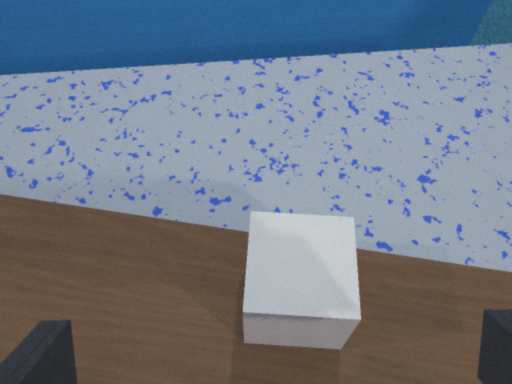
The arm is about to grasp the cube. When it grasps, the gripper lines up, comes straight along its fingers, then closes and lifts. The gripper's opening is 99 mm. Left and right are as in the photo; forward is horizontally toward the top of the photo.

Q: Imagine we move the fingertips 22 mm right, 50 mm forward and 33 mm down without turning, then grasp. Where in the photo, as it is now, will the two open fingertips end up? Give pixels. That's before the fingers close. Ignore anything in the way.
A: [197, 233] and [463, 228]

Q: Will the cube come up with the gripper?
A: Yes.
